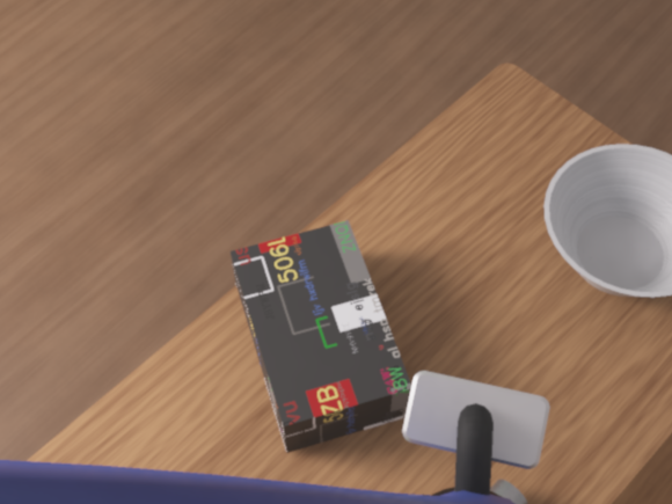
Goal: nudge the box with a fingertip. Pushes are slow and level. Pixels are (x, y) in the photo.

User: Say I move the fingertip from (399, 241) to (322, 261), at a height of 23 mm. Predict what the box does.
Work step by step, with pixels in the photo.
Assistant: In the photo, it goes mostly left.
The center of mass is at (318, 333).
The push's line passes above the center of mass.
Pushing left, above the center of mass, turns it counterclockwise.
Answer: It slides, and turns counterclockwise by about 25° (seen from above).
